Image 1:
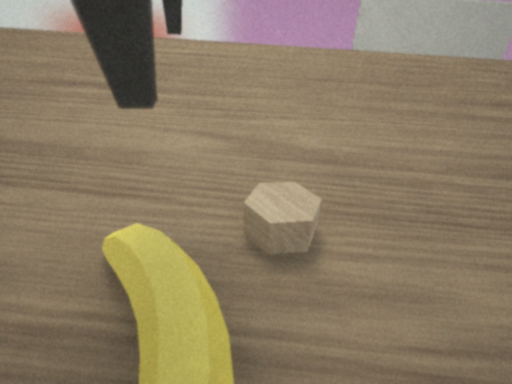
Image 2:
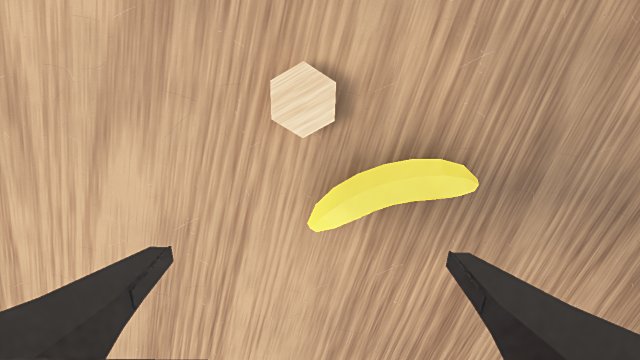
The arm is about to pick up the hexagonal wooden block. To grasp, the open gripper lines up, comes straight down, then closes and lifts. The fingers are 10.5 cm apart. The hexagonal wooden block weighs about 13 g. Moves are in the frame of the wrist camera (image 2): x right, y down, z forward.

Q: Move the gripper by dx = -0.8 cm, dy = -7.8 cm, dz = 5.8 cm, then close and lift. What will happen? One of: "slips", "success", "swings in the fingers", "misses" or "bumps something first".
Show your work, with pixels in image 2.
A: Open fingertips: (210, 93) and (389, 99)
Their height above the table: 1.0 cm
Way in: clear.
The fingers overlap it by 1.0 cm from their tips.
Width at the pads: 3.5 cm
Once gripped, the pads press on it head-on.
Weight: about 13 g
Center of mass: (303, 100), 0.2 cm horizontally from the middle of where it's gripped
The pads can hold that.
Answer: success

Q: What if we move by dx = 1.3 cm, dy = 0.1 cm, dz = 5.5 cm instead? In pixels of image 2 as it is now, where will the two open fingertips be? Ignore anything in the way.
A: (244, 230) and (426, 234)

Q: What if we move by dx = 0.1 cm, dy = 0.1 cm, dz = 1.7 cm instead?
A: (194, 246) and (431, 250)

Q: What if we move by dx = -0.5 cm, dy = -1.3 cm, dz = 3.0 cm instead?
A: (192, 209) and (409, 214)

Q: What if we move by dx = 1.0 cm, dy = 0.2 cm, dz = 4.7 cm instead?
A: (236, 234) and (427, 238)

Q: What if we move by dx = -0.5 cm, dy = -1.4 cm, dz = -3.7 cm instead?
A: (79, 236) and (491, 244)

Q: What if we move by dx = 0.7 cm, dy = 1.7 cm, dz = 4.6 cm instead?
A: (229, 262) and (422, 266)
